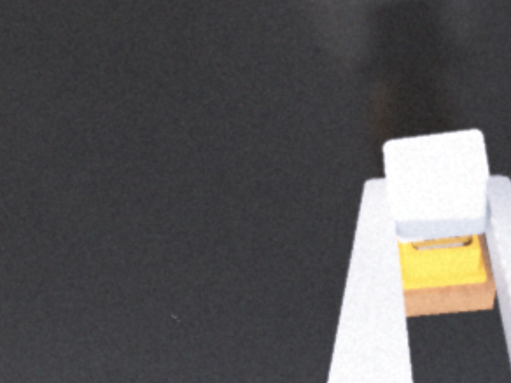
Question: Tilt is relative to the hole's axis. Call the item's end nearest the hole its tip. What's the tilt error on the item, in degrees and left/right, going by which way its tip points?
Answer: 3.5° right
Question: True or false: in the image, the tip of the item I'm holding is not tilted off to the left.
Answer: True
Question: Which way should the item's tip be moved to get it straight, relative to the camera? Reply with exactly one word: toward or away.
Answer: toward
